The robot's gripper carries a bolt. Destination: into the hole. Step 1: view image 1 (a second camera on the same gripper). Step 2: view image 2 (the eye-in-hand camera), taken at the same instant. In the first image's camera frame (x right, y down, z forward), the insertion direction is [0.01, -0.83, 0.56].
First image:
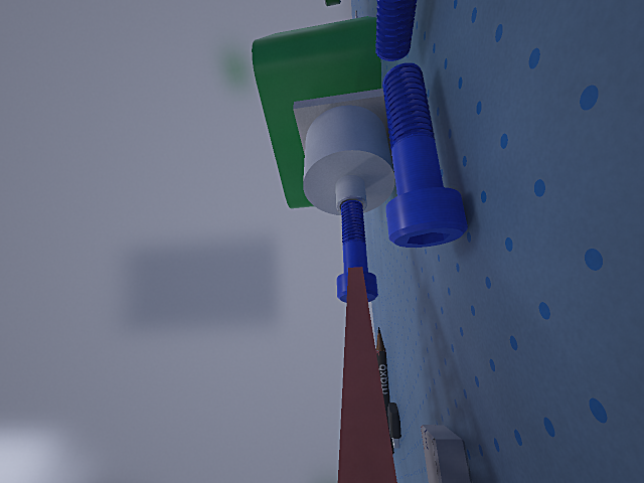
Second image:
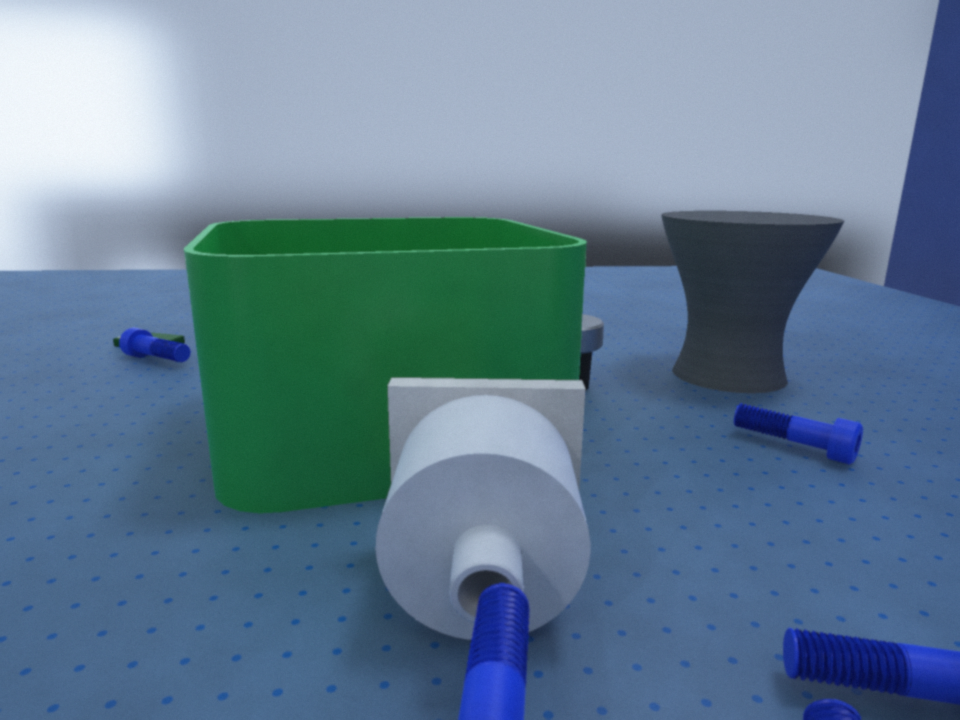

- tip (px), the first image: (351, 206)
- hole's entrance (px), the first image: (351, 206)
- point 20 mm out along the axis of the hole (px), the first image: (354, 242)
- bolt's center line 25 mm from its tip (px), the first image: (354, 255)
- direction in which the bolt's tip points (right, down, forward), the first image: [0.01, -0.87, 0.49]
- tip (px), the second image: (503, 604)
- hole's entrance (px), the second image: (486, 594)
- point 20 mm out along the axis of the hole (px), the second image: (484, 672)
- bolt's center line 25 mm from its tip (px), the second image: (492, 709)
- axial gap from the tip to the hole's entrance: 3 mm
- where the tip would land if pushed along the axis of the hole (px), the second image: (503, 596)
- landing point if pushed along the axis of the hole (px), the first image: (351, 201)

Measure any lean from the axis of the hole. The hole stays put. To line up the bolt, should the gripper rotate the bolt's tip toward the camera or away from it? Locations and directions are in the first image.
Rotate the tip 5° away from the camera.

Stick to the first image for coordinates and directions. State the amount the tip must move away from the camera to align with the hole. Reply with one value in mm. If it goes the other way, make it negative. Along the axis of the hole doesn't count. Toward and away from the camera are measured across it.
3

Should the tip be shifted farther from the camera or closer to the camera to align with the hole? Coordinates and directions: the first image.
farther

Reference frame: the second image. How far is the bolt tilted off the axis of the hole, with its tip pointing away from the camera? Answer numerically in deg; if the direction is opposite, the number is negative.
1

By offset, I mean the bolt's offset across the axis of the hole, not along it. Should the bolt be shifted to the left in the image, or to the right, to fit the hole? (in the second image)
It should be shifted to the left.

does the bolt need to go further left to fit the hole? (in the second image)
yes
